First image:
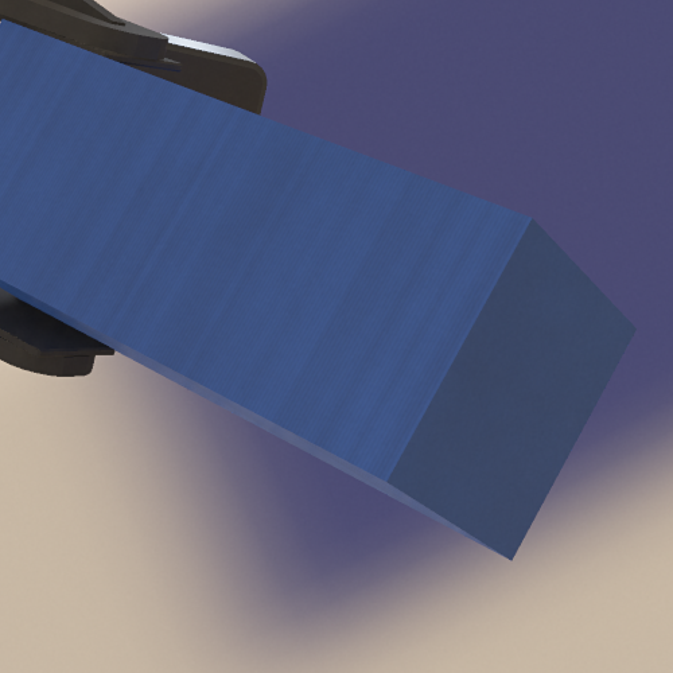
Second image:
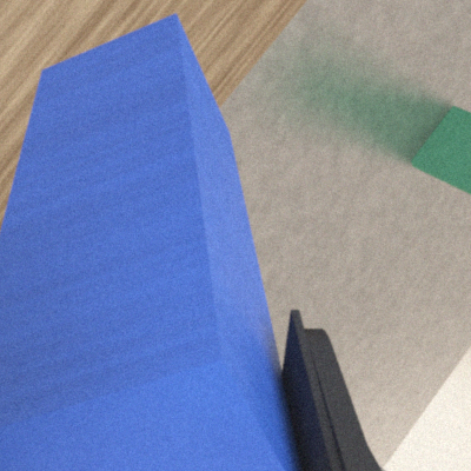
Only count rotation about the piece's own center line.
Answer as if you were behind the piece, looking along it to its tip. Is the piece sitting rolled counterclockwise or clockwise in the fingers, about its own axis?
counterclockwise
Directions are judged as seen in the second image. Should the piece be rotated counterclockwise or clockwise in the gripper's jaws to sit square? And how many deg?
clockwise, 24°
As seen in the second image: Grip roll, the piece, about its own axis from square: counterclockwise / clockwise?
counterclockwise
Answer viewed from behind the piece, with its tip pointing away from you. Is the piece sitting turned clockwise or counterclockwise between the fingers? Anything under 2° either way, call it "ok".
counterclockwise
